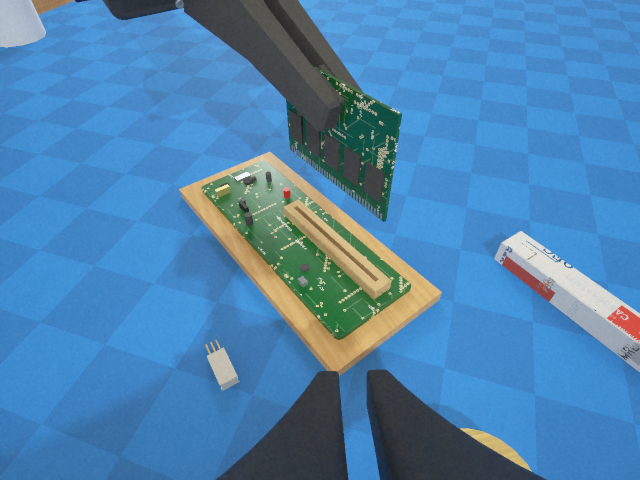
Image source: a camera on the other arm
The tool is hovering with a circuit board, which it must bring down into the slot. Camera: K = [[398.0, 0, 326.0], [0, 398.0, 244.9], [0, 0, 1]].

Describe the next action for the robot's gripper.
It's lined up and straight, so push it straight in.
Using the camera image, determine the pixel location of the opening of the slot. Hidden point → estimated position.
(332, 240)
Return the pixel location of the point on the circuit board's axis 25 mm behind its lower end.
(334, 136)
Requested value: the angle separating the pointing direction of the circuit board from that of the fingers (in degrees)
69.0
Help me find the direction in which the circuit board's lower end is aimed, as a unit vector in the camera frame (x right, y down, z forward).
[0.00, 0.69, 0.73]
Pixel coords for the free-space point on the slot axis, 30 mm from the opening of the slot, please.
(333, 199)
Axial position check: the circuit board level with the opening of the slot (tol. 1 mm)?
no
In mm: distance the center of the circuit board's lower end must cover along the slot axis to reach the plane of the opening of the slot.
41.2 mm
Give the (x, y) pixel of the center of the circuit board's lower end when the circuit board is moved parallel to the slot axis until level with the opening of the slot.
(332, 240)
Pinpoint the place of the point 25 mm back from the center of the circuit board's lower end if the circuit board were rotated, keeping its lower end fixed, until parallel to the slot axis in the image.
(334, 136)
